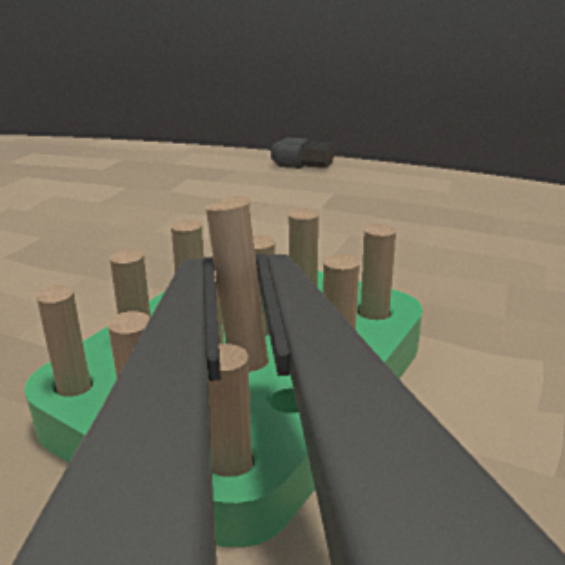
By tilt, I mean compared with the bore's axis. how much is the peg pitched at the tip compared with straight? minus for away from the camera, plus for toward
+8°

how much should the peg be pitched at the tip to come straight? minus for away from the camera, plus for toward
-8°

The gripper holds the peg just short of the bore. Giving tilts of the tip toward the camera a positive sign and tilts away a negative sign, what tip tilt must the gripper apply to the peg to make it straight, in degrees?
-8°

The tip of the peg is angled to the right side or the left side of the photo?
It is angled to the right side.

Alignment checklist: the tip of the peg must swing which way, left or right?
left

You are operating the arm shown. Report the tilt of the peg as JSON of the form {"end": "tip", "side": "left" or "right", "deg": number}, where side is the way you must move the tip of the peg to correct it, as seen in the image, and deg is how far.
{"end": "tip", "side": "left", "deg": 6}

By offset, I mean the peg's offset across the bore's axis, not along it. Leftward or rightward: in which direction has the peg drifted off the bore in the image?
Leftward

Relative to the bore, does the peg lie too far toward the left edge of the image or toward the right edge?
It lies too far toward the left edge.

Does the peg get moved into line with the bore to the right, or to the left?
right
